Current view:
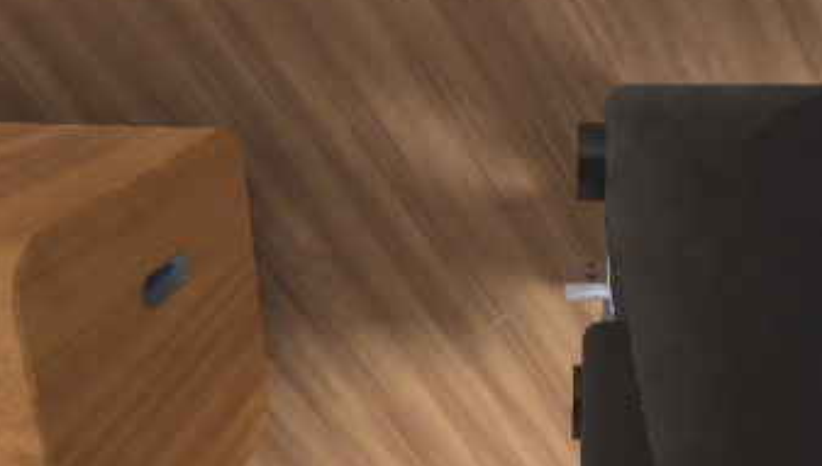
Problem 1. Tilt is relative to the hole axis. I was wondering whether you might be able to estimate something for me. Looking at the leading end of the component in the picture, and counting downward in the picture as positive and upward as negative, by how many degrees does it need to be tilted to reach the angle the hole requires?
-3°

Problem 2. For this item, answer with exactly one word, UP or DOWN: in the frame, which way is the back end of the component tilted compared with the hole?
UP

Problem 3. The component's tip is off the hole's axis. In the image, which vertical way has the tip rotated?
Down

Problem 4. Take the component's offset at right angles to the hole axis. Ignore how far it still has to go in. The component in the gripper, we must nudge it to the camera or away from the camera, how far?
To the camera, 9.2 mm.
